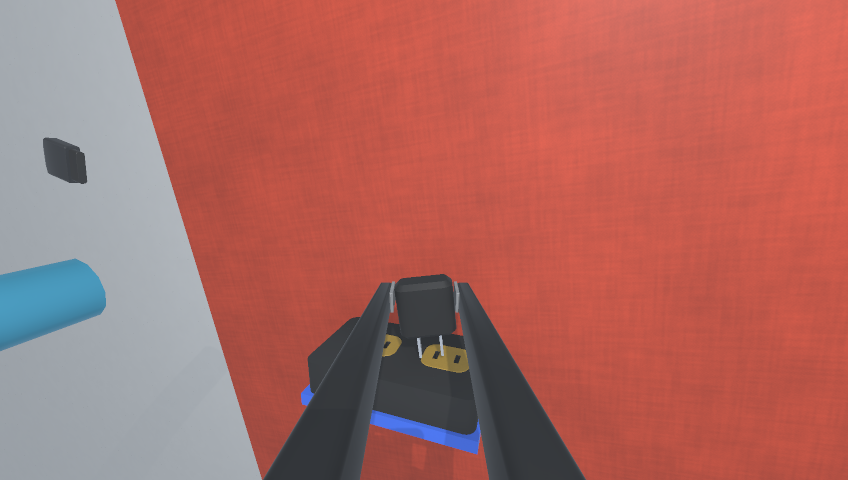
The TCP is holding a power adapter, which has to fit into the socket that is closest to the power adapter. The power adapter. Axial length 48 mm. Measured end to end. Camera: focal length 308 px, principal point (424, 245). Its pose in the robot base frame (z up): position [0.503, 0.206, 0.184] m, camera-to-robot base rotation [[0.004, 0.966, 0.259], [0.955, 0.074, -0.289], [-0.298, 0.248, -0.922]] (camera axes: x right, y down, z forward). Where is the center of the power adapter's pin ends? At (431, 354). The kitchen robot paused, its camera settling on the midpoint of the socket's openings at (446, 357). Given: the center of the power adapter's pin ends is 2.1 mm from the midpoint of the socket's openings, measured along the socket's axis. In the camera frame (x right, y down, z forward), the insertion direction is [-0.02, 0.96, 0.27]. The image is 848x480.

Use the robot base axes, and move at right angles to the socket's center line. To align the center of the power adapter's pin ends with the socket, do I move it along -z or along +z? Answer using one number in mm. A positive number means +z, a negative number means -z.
-3

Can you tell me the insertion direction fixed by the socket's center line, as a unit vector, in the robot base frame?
[1.00, -0.02, 0.00]

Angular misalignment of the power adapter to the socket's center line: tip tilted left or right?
Right

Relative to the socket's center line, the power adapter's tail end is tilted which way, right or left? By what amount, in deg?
Left, 7°

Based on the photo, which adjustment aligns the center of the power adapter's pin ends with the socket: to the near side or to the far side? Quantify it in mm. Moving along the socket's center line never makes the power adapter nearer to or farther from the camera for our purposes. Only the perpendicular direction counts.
Far side, 1 mm

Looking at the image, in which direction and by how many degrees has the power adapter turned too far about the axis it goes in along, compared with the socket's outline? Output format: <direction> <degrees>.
counterclockwise 17

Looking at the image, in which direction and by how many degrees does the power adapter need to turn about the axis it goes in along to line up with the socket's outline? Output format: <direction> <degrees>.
clockwise 17

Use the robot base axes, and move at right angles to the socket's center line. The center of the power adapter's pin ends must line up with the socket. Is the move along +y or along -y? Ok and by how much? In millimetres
+y, 8 mm

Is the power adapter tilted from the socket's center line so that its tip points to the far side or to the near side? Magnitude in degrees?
Far side, 2°

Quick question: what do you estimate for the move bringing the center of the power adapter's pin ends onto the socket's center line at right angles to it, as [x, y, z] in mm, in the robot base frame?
[0.2, 8.4, -3.1]

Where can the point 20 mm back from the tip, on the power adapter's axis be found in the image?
(428, 324)

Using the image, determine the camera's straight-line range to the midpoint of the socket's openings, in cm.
19.5 cm

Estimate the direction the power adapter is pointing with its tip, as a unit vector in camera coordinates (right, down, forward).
[0.11, 0.95, 0.29]

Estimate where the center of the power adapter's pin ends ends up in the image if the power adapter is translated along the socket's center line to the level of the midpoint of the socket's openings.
(431, 357)
